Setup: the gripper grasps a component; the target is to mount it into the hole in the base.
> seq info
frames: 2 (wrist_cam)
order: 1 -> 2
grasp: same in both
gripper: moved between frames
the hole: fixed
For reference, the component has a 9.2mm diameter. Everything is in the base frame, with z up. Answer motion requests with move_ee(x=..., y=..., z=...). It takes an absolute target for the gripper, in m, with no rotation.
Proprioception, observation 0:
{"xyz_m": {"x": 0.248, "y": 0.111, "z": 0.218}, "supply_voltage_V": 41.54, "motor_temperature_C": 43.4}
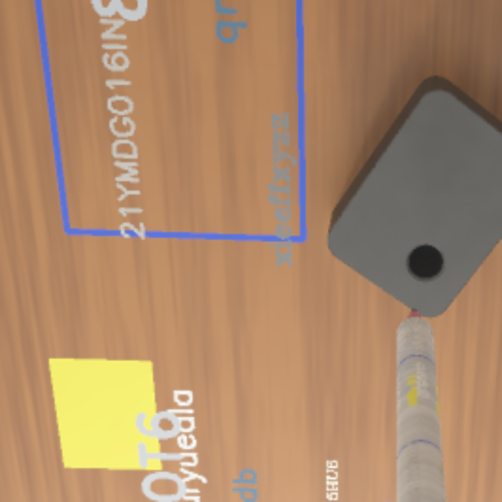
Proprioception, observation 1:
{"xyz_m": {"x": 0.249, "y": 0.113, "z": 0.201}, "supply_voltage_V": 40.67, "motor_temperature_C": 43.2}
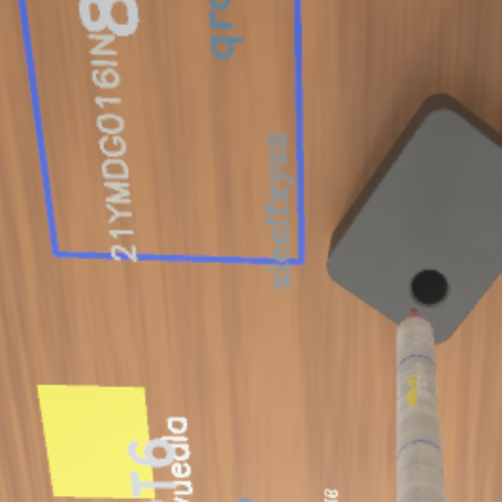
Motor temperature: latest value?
43.2 C

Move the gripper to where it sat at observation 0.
move_ee(x=0.248, y=0.111, z=0.218)
